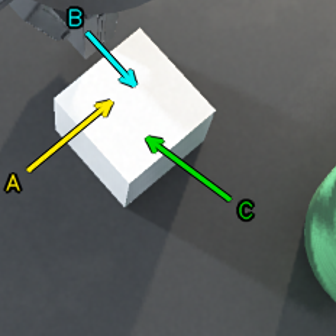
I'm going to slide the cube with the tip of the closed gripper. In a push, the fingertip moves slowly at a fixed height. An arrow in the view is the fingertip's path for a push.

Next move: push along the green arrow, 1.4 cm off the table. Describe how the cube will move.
It slides along with almost no turn.

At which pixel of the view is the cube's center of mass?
(132, 120)

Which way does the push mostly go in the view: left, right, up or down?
left
